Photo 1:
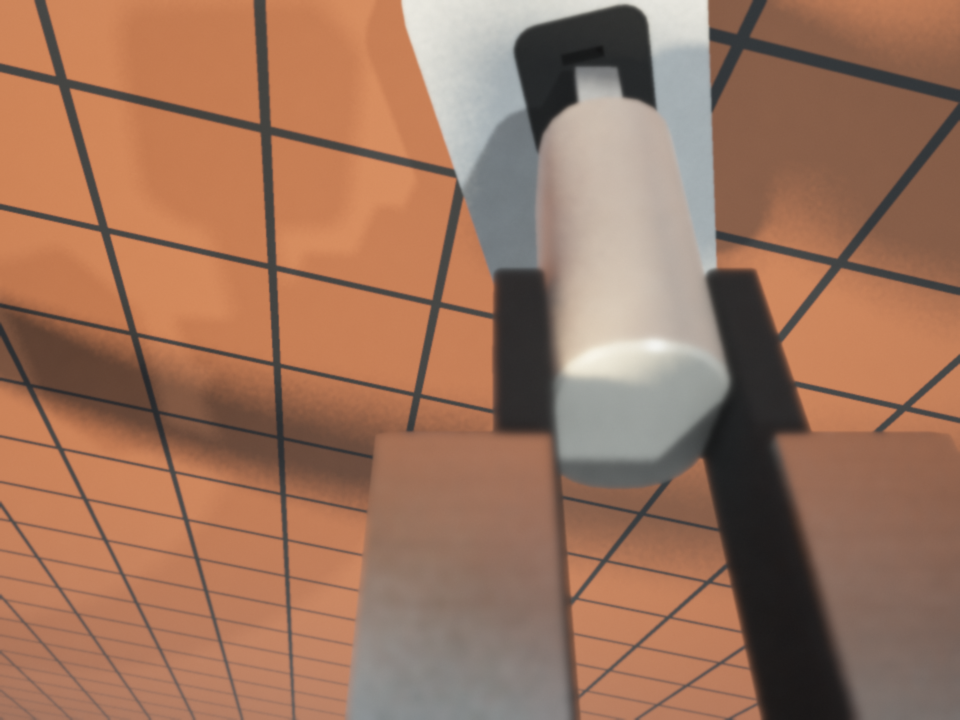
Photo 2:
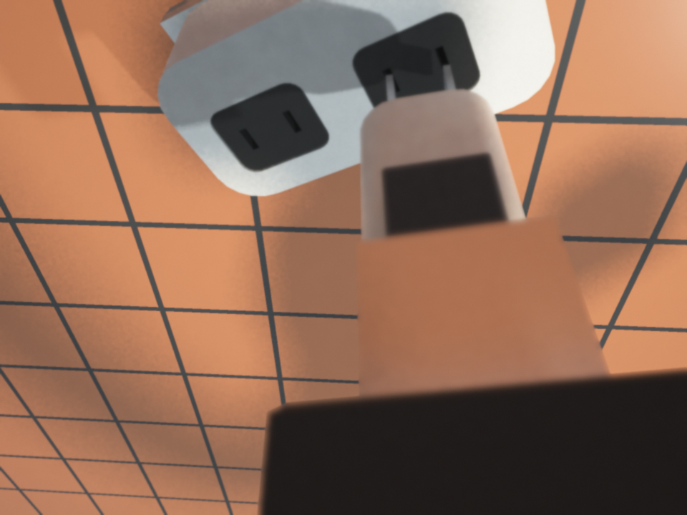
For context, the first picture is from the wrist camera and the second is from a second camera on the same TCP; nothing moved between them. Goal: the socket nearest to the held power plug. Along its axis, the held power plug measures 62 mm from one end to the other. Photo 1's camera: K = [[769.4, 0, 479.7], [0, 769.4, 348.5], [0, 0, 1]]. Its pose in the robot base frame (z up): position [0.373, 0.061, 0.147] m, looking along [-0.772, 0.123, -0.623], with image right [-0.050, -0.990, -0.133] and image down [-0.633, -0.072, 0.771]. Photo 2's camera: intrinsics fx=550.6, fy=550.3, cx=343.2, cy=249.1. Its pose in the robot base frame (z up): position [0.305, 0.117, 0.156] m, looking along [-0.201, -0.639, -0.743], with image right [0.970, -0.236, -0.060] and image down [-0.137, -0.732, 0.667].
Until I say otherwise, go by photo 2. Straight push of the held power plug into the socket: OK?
No. Turn the held power plug 14° counterclockwise, as seen from its tail end. Then push it straight in.
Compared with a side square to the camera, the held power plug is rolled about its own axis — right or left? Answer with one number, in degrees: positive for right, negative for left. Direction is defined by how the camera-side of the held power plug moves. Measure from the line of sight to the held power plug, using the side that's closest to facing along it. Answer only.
2
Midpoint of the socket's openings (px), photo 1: (588, 91)
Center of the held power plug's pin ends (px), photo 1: (590, 106)
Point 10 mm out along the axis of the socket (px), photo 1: (593, 125)
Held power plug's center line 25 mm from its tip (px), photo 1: (603, 206)
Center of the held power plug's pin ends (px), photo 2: (418, 81)
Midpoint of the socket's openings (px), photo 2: (416, 70)
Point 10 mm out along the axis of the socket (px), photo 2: (420, 94)
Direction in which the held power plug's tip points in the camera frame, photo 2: [0.01, -0.74, 0.67]
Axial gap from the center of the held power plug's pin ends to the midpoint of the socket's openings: 4.8 mm
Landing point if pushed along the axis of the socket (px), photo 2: (417, 70)
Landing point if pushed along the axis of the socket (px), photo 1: (588, 90)
